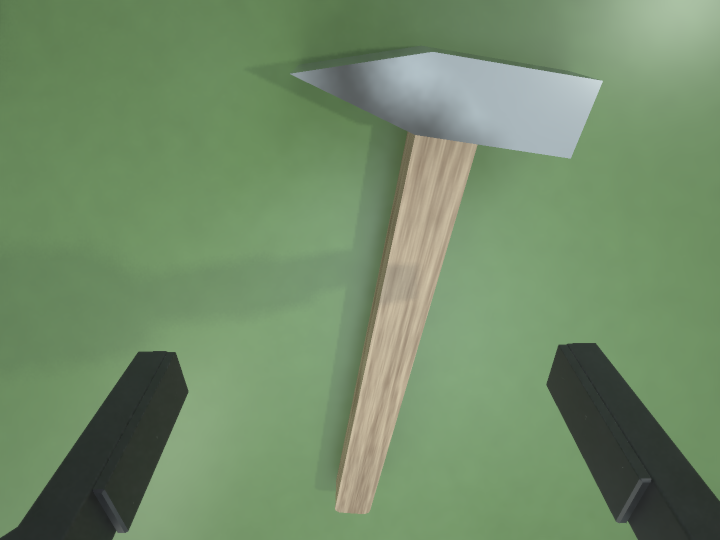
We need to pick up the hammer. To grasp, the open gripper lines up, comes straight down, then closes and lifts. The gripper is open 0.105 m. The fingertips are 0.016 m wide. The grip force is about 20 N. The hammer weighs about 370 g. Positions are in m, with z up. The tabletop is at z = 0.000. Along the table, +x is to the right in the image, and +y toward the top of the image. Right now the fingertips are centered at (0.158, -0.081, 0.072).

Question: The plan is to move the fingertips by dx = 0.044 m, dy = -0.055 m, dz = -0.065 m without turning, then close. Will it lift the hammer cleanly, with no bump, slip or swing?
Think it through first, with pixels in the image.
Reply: Open fingertips: (344, 355) and (561, 351)
Their height above the table: 0.008 m
Way in: clear.
The fingers overlap it by 0.010 m from their tips.
Width at the pads: 0.021 m
Once gripped, the pads press on it about 5° from head-on.
Weight: about 370 g
Center of mass: (447, 149), 0.102 m horizontally from the middle of where it's gripped
That's more twist than the pads can resist.
Answer: No

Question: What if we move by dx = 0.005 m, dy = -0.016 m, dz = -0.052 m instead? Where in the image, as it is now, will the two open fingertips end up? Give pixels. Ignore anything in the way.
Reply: (246, 308) and (503, 303)

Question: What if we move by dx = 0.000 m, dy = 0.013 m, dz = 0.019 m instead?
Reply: (142, 391) and (597, 383)
